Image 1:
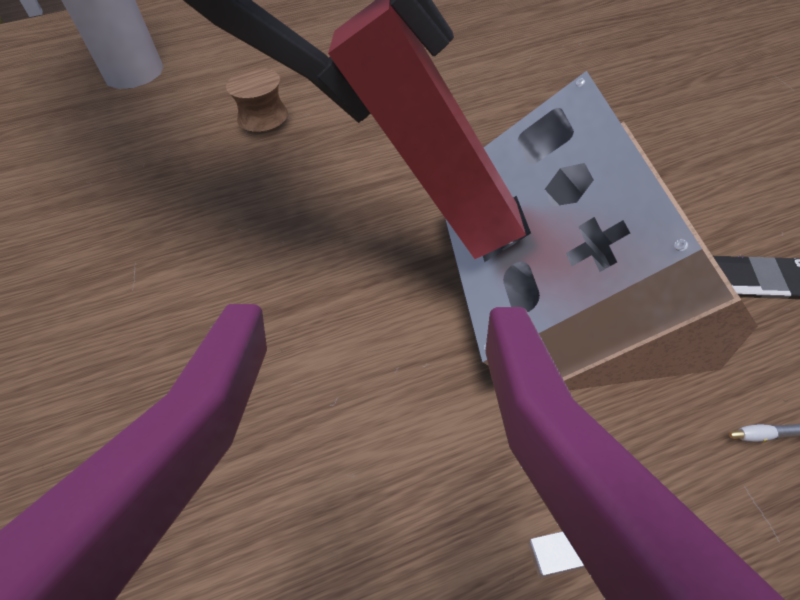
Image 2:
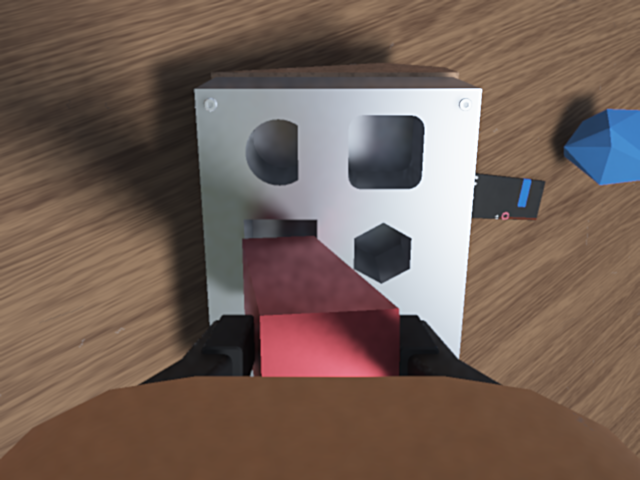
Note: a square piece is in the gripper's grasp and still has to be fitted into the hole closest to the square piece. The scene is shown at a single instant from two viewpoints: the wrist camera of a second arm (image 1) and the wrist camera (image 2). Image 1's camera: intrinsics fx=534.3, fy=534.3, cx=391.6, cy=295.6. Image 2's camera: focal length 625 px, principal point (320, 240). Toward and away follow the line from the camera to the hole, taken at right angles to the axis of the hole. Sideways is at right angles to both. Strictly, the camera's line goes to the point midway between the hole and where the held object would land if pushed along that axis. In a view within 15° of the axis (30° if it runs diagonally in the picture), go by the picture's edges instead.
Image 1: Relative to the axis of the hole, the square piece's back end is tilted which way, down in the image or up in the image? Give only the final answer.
Up

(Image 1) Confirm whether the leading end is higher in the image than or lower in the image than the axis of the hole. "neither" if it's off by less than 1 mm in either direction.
Lower

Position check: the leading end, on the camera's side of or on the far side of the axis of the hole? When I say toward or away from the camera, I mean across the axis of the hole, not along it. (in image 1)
Camera's side

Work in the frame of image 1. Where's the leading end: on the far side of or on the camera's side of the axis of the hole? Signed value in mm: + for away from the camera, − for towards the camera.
-5

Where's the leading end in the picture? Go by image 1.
(496, 231)

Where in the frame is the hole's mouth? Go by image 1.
(500, 228)

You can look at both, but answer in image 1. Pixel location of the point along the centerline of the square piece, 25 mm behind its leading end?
(473, 196)

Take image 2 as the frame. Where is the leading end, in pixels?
(279, 272)

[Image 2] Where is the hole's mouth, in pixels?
(281, 253)

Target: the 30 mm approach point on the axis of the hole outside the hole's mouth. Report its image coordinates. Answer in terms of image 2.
(276, 284)

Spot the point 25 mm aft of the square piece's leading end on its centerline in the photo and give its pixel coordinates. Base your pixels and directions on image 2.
(285, 285)

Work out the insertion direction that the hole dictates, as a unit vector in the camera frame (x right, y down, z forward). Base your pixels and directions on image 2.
[0.00, -0.33, 0.94]

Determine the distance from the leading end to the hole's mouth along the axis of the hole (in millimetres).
6 mm

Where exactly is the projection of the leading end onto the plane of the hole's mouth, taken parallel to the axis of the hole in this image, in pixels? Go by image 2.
(280, 266)

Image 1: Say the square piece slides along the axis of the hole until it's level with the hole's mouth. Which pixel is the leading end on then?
(502, 236)

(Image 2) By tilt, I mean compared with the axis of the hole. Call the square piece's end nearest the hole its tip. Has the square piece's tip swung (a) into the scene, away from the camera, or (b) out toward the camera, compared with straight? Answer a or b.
a
